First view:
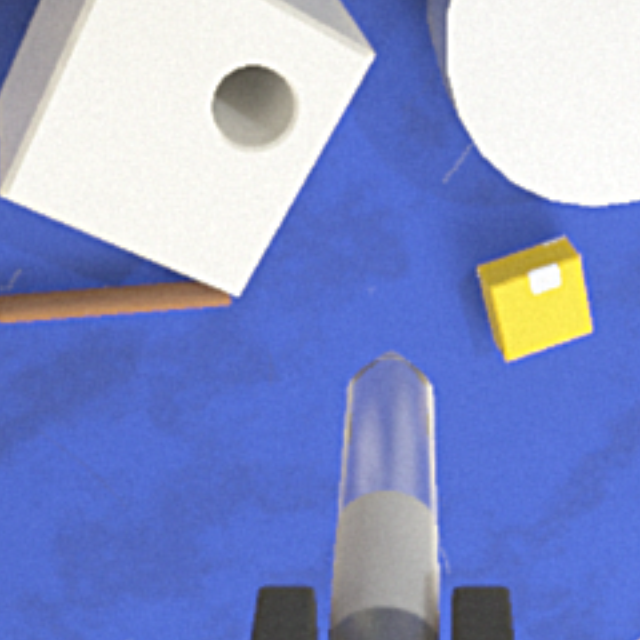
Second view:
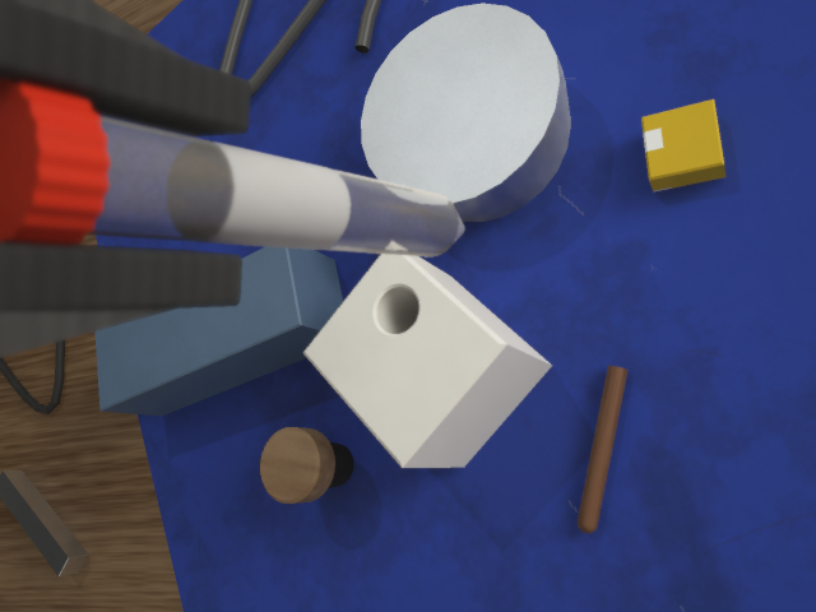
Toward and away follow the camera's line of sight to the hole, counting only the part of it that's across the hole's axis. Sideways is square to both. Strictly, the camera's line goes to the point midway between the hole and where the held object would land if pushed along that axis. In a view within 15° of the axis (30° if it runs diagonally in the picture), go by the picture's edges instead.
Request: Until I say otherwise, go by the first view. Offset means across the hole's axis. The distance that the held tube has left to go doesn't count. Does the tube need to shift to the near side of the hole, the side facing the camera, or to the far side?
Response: near
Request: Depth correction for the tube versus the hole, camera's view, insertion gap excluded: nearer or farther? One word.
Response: nearer
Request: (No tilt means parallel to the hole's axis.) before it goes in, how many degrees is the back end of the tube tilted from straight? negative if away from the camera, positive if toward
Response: +8°
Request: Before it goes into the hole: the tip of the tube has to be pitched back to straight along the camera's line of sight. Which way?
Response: Toward the lens
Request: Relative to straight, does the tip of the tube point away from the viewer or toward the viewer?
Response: away
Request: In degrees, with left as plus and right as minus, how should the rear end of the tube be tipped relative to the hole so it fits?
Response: -12°
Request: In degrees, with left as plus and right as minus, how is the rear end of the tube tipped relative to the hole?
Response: +12°
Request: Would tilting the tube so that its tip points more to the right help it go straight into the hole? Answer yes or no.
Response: no
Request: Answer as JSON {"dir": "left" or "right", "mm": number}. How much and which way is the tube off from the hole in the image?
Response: {"dir": "right", "mm": 3.7}
